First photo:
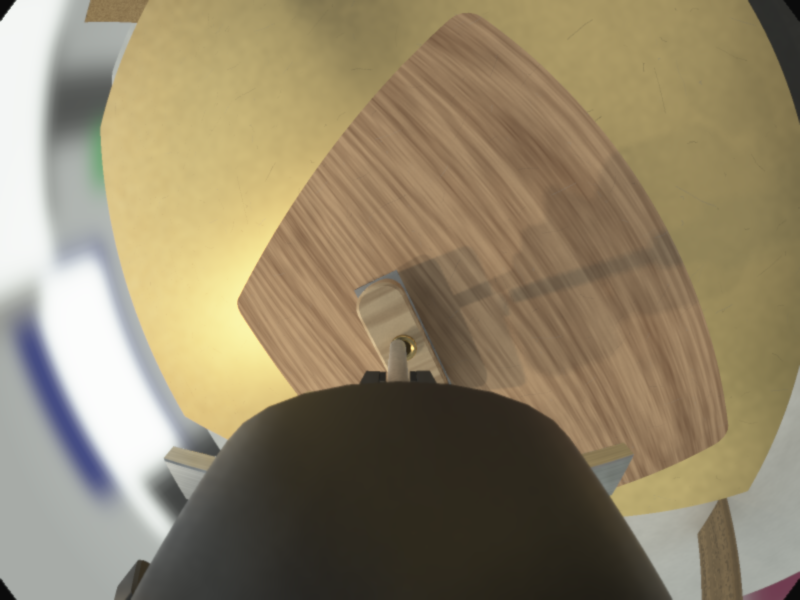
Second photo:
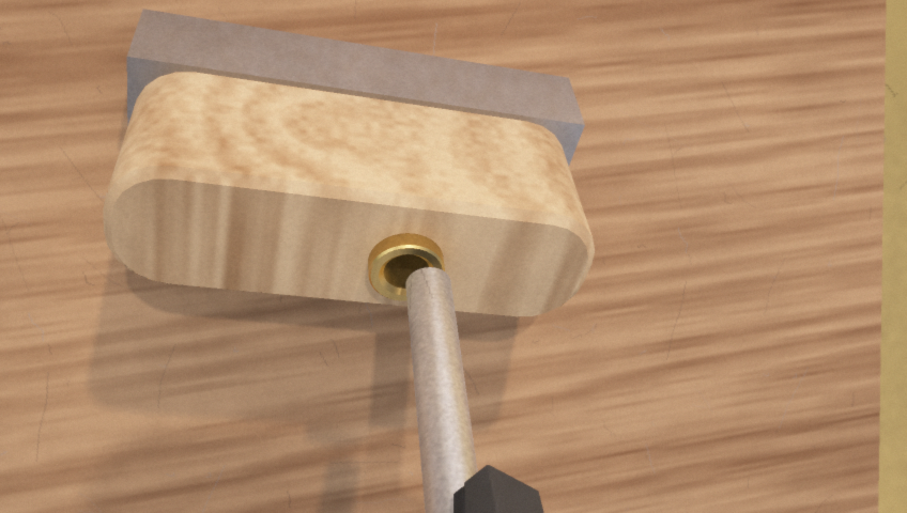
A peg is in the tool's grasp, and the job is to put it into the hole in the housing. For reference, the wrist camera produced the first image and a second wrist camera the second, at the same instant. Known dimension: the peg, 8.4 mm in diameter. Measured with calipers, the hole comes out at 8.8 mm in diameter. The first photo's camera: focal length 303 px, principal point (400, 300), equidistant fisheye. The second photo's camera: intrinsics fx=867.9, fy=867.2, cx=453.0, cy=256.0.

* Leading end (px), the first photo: (397, 347)
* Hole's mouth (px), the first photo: (403, 349)
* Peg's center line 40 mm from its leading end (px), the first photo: (397, 375)
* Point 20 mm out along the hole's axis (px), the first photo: (404, 361)
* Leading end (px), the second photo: (428, 284)
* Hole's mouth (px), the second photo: (407, 275)
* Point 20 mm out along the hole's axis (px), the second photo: (413, 354)
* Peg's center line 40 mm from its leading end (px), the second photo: (449, 466)
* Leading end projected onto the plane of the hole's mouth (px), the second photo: (426, 270)
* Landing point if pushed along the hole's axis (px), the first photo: (397, 345)
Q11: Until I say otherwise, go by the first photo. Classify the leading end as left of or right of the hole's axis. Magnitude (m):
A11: Left, 0.0030 m
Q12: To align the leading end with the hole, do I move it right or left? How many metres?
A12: Right, 0.0030 m
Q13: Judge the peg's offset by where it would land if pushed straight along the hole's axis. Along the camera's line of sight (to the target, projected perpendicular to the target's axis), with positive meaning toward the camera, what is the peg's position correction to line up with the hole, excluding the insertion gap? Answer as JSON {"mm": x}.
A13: {"mm": -2.4}
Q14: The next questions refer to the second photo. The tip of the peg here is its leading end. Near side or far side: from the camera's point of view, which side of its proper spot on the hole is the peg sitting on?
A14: Near side
